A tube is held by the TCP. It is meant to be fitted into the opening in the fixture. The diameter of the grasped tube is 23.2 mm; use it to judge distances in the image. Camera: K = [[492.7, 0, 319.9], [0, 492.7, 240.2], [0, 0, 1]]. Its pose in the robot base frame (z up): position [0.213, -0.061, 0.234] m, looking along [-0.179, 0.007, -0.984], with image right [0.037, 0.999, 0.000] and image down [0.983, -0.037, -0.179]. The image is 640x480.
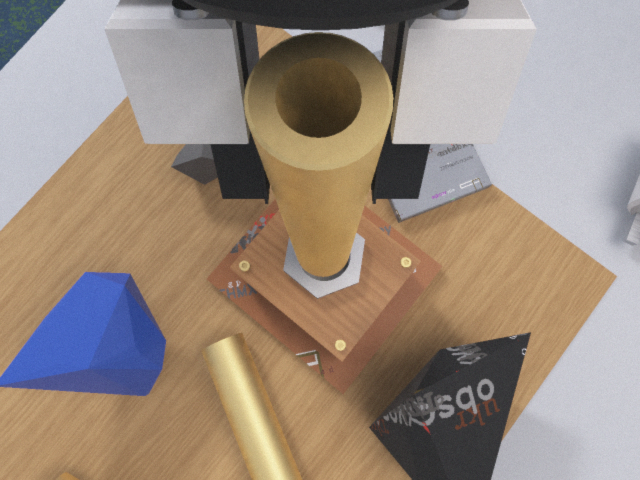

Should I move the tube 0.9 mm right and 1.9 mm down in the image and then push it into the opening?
Not yet. That move goes the wrong way. Shift the tube 0.9 mm right and 1.9 mm up in the image. Then push it straight in.
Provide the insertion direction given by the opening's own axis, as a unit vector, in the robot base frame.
[0.00, 0.00, -1.00]
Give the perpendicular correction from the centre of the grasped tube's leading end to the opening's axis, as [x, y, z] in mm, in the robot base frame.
[-1.9, 0.9, 0.0]
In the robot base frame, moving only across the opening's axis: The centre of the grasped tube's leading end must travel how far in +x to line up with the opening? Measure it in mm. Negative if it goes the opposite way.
-1.9
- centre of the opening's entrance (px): (324, 254)
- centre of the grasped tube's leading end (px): (322, 249)
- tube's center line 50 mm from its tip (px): (322, 224)
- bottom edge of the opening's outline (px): (324, 281)
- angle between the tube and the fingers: 28°
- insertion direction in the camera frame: [0.00, 0.18, 0.98]
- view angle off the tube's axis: 10°
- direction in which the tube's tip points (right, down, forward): [0.01, 0.19, 0.98]
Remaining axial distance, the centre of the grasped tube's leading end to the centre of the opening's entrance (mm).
Unclear when looking along the axis: roughly 20 to 45 mm. A look from the side would help.
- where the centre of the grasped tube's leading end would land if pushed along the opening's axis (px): (322, 258)
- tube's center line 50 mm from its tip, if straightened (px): (323, 225)
